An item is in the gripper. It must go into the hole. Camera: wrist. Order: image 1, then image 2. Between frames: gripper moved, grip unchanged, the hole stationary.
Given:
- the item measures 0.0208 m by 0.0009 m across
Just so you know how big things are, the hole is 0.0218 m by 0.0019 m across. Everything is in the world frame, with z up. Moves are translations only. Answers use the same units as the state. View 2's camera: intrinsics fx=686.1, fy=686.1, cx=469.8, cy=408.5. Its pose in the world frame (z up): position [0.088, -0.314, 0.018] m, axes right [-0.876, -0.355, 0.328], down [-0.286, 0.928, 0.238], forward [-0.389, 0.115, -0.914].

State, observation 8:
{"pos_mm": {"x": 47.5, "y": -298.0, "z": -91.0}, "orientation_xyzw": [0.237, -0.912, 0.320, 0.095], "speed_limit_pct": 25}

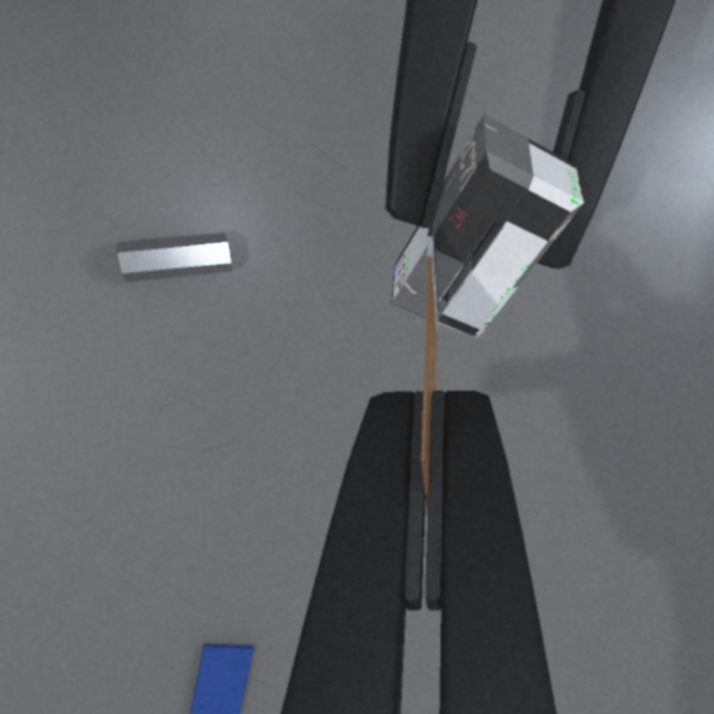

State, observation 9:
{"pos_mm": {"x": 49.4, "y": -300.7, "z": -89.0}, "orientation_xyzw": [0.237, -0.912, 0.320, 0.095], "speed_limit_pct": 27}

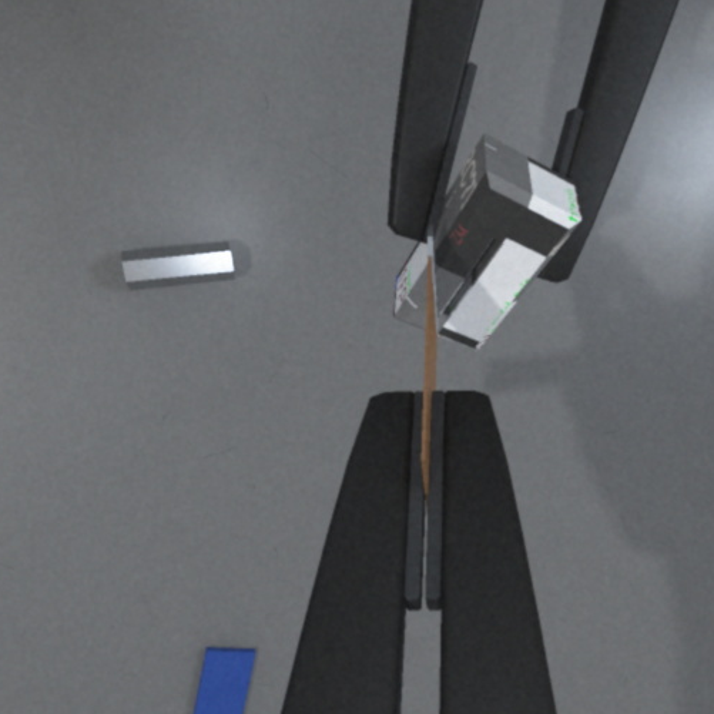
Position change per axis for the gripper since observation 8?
{"x": 1.9, "y": -2.7, "z": 2.0}
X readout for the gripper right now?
49.4 mm
